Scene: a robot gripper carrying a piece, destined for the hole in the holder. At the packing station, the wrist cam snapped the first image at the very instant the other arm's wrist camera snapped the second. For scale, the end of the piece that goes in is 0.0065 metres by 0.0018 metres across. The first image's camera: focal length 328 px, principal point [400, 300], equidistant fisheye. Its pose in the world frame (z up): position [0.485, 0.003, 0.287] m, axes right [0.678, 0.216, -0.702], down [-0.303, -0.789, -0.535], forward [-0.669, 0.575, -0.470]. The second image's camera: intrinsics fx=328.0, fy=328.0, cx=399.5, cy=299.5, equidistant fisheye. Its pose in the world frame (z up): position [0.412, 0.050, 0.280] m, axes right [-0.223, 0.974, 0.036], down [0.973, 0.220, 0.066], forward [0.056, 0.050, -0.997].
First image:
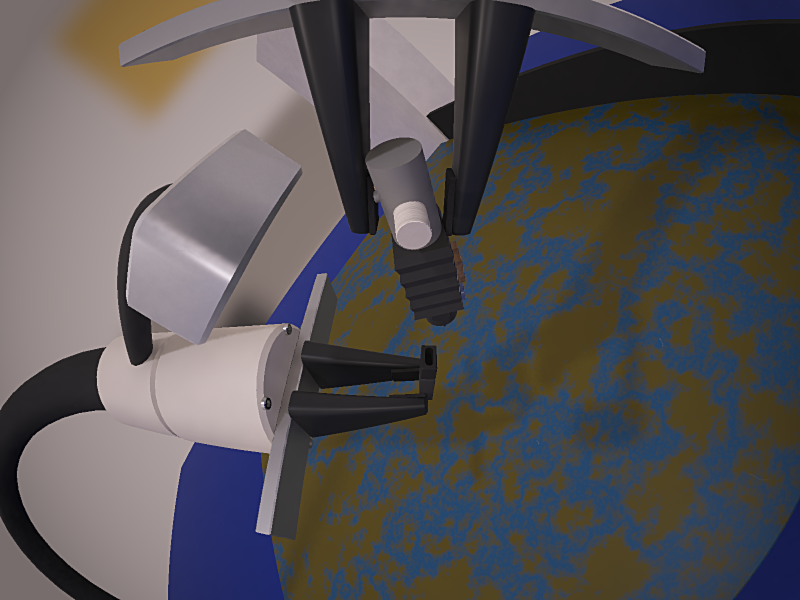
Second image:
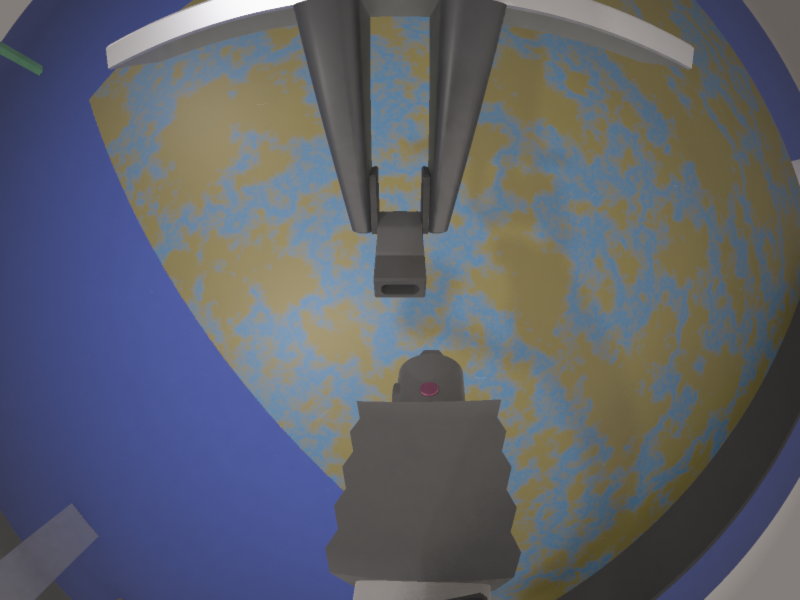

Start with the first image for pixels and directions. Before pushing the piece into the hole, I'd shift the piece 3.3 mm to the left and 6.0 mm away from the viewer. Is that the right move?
No. That move goes the wrong way. Swing the piece's back end 13.7° to the right and 6.8° away from the viewer, pivoting on its tip. Roll it 5.9° clockwise, as seen from its back end. Shift the piece 3.3 mm to the left and 6.0 mm toward the viewer. Then push it straight in.
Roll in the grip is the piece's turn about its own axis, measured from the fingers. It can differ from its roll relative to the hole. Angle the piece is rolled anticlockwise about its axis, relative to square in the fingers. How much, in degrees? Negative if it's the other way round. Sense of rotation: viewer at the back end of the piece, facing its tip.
6.5
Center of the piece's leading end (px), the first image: [443, 322]
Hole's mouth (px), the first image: [429, 356]
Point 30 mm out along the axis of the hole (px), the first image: [435, 292]
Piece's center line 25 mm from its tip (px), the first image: [428, 268]
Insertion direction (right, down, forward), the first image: [0.01, 0.69, 0.72]
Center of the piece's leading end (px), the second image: [431, 351]
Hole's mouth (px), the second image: [399, 289]
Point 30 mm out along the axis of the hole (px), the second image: [399, 449]
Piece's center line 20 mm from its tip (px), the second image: [429, 450]
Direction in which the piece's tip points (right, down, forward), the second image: [0.08, -0.55, 0.83]
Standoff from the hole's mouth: 11.2 mm
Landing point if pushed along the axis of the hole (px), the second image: [427, 304]
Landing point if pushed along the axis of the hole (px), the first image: [440, 343]
